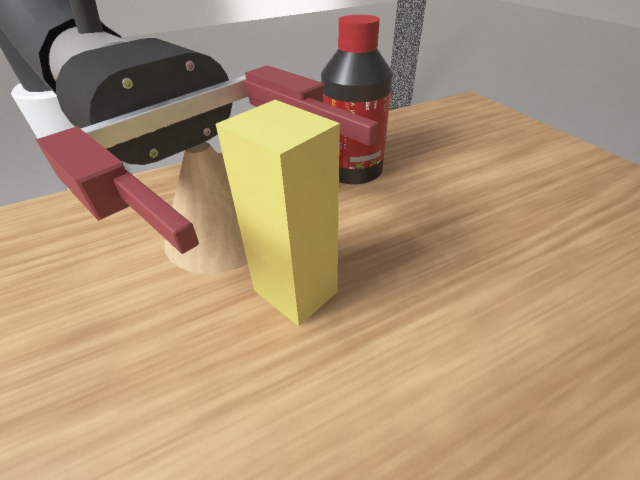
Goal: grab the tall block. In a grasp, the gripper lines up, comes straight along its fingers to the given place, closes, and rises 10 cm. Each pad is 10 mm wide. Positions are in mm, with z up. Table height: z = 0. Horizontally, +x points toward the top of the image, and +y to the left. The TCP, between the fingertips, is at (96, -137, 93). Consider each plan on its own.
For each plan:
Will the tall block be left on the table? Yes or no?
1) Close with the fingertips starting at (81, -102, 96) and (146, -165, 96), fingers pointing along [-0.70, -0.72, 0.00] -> No
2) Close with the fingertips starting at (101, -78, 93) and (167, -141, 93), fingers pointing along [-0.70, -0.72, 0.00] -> Yes
